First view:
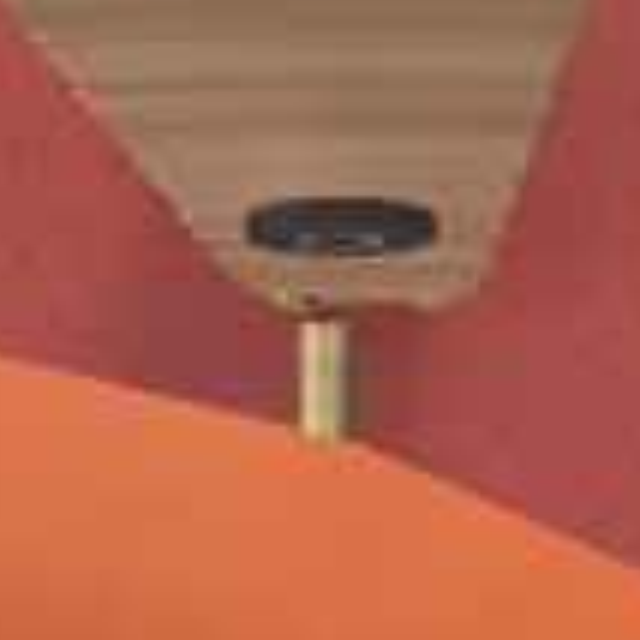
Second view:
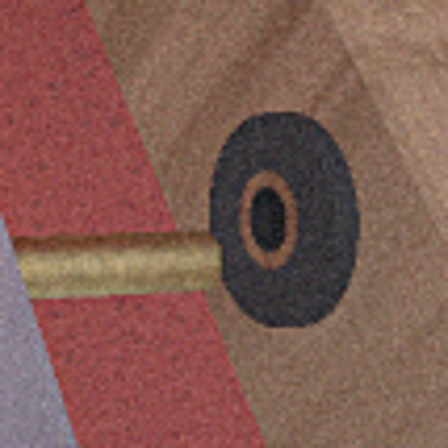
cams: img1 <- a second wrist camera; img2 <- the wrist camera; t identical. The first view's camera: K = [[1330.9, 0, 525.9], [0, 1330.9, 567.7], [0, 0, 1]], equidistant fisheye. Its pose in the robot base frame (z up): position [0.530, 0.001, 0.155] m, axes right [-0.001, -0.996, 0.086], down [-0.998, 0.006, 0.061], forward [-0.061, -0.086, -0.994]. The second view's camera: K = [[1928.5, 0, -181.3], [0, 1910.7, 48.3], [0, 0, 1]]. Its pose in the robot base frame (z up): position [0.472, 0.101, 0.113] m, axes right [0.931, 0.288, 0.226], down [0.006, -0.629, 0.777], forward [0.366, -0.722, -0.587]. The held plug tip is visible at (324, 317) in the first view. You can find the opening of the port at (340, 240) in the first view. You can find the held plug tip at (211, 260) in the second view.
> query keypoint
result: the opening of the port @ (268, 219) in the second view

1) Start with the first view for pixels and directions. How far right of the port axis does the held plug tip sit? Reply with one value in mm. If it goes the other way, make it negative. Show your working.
Tip at (324, 317), port at (340, 240)
Gap along the axis ≈ 6.5 mm
Pushed straight in, it lands at (325, 231)
Its miss has a component of 15.4 px left
Scale that way ≈ 12.98 px/mm
Offset = 15.4 / 12.98 = 1.2 mm
Final answer: -1.2
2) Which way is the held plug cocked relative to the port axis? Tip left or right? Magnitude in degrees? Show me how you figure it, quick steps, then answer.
Tip at (324, 317)
10 mm back along its center line: (323, 449)
If it were straight, that would be at (323, 449)
The difference has a component of 0.2 px right
At about 13.32 px/mm, that's 0.2 / 13.32 = 0.0 mm
Its tail end leans asin(0.0 / 10) = 0° that way
Final answer: 0°
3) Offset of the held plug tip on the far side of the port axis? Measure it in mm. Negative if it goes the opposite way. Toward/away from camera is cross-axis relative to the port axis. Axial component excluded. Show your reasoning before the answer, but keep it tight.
The first view: tip at (324, 317), port at (340, 240)
The second view: tip at (211, 260), port at (268, 219)
Let g be the gap along the axis, d the offset away from the first view's camera, and s the offset to the right in the first view
s ≈ -1.2 mm
In the first view it looks 5.8 mm out along the axis: 0.98 g + 0.18 d = 5.8
In the second view it looks 2.6 mm across the axis (down is positive): -0.87 d + 0.5 s = 2.6
Solving: g = 6.6 mm, d = -3.7 mm
Final answer: -3.7
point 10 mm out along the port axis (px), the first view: (339, 367)
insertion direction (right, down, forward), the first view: [0.00, -1.00, -0.06]
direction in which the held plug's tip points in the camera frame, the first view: [0.00, -1.00, -0.06]
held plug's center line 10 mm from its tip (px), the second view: (77, 265)
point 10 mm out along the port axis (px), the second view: (141, 223)
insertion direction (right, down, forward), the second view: [0.93, 0.01, 0.37]
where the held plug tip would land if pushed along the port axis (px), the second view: (294, 256)
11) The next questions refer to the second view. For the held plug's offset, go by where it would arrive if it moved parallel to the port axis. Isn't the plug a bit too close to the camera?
Yes
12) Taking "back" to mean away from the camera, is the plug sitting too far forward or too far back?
too far forward
